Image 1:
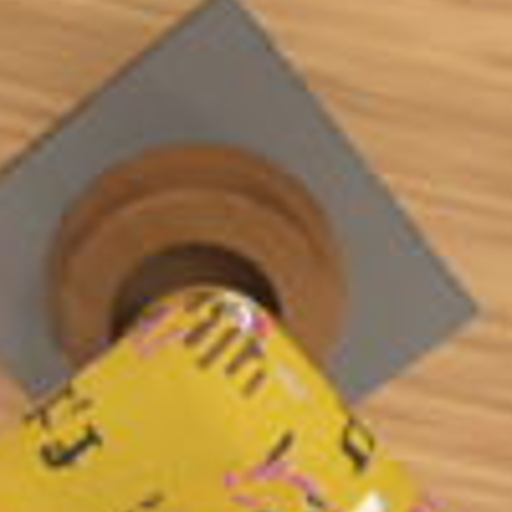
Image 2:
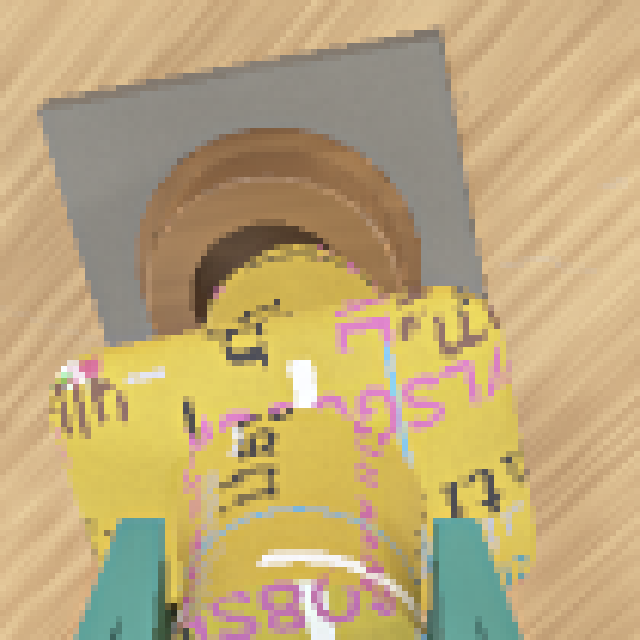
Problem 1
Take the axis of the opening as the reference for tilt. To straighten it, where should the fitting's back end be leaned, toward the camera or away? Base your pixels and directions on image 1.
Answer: It should be leaned toward the camera.
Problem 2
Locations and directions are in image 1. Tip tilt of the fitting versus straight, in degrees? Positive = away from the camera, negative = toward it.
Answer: -4°
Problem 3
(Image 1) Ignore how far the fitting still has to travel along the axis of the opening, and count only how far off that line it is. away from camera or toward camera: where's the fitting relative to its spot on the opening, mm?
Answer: away from camera, 3.0 mm
